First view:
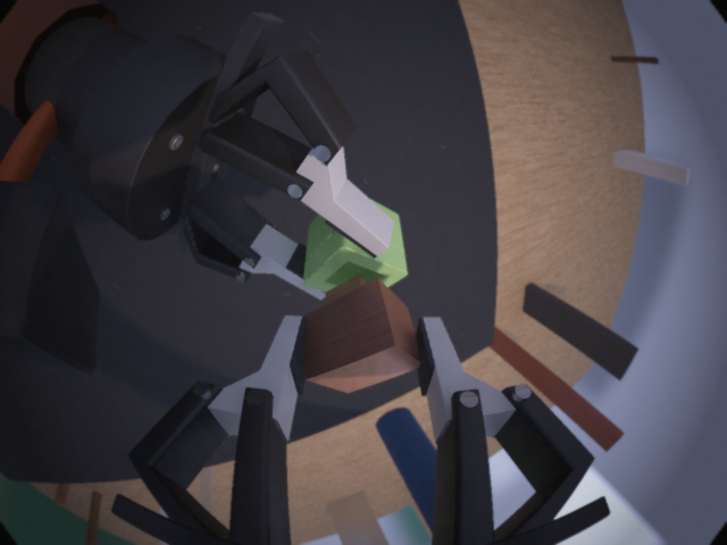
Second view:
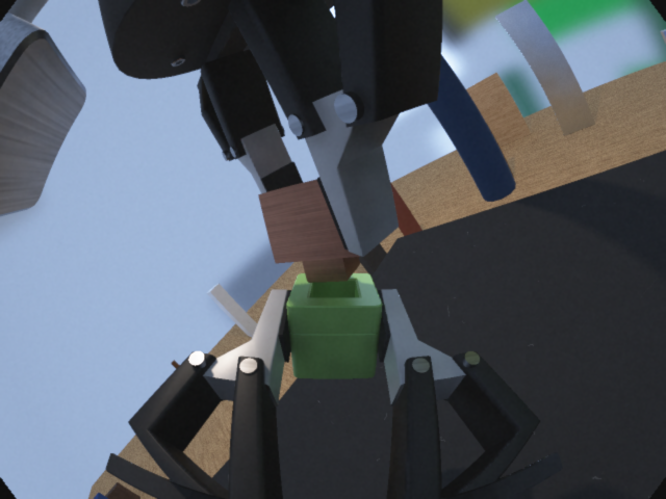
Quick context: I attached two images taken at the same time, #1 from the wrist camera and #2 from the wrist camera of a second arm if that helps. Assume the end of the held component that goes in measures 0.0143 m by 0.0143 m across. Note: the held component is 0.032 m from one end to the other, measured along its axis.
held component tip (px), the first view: (352, 292)
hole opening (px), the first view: (354, 279)
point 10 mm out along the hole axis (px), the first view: (354, 304)
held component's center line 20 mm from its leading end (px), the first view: (361, 340)
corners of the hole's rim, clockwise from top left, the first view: (324, 282), (348, 262), (384, 276), (358, 294)
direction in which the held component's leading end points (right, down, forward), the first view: [-0.16, -0.74, 0.65]
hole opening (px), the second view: (334, 287)
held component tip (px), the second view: (335, 273)
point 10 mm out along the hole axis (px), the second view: (334, 260)
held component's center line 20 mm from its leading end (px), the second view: (322, 216)
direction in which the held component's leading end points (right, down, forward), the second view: [0.20, 0.95, 0.23]
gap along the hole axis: 5.2 mm
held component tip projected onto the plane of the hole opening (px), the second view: (334, 287)
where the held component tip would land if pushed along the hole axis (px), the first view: (352, 279)
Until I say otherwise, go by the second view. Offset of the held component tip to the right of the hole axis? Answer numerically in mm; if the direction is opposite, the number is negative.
0.2
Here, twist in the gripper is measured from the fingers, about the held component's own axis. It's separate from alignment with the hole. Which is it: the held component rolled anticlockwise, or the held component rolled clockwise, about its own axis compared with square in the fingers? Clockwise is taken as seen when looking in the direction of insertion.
anticlockwise
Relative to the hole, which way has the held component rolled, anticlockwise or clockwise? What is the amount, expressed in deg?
clockwise, 22°
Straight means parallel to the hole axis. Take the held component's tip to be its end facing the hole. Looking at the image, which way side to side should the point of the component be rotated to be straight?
Left
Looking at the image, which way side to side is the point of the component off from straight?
Right
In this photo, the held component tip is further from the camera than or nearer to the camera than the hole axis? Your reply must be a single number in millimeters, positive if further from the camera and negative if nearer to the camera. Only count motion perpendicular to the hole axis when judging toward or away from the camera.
-0.6
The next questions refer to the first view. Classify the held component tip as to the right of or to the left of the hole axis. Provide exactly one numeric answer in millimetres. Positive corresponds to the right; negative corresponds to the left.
-0.6
